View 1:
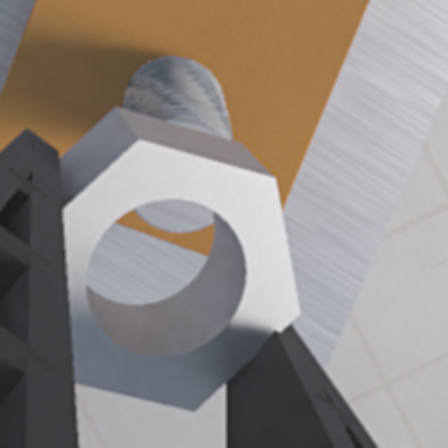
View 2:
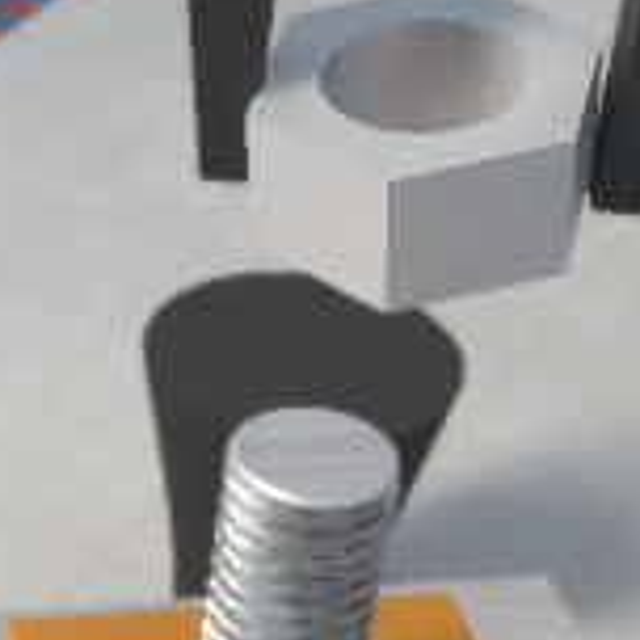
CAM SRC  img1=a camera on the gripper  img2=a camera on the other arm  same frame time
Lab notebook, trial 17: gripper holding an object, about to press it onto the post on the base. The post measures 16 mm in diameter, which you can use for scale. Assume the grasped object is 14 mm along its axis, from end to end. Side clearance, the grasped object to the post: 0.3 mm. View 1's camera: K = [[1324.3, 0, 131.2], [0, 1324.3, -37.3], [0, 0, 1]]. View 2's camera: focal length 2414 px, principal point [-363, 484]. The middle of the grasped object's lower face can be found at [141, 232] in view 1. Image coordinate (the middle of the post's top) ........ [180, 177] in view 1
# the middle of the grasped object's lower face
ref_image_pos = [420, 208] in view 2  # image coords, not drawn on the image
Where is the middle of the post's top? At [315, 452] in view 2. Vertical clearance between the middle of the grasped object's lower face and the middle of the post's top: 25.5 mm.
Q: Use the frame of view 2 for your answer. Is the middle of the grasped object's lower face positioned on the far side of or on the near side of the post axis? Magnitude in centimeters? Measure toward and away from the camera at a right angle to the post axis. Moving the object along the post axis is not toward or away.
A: far side, 0.2 cm
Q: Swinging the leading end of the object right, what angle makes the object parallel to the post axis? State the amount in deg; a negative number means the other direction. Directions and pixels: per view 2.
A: -7
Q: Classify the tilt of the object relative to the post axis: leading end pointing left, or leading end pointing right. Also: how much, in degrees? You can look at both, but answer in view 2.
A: right, 7 degrees
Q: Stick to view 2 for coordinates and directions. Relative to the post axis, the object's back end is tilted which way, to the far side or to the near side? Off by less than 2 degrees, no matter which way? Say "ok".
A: near side
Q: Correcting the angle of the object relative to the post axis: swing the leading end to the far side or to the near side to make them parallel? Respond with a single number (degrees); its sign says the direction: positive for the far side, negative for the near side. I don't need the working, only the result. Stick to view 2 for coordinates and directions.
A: -8
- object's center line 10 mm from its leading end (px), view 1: [160, 265]
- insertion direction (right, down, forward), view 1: [0.00, -0.17, 0.99]
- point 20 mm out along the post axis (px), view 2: [345, 265]
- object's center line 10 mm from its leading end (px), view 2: [423, 111]
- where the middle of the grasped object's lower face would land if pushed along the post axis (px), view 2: [377, 449]
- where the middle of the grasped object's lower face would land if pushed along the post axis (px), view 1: [140, 160]
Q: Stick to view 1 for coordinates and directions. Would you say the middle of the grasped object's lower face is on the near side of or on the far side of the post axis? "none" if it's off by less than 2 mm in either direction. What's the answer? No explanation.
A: near side
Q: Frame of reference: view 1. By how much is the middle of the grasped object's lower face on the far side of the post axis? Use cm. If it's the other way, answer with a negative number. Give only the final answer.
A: -0.3
